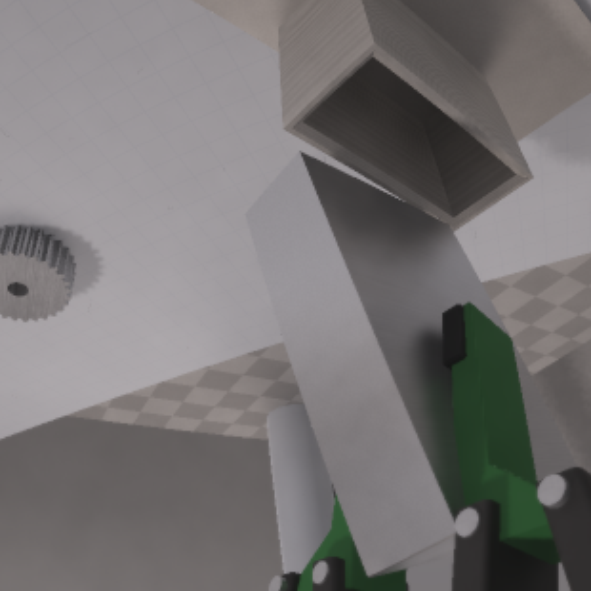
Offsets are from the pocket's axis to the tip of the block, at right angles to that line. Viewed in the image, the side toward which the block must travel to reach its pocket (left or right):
Right
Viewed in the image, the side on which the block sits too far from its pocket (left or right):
Left
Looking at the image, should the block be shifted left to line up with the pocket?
No
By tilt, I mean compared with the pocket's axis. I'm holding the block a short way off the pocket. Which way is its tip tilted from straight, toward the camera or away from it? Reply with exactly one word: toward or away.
toward
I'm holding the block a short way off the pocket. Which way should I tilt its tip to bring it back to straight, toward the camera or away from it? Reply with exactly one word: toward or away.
away
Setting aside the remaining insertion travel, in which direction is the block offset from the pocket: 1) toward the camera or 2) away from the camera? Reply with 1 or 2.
2
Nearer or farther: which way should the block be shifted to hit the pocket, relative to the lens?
Nearer
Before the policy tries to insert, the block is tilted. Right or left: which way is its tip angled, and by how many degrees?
Left, 10 degrees
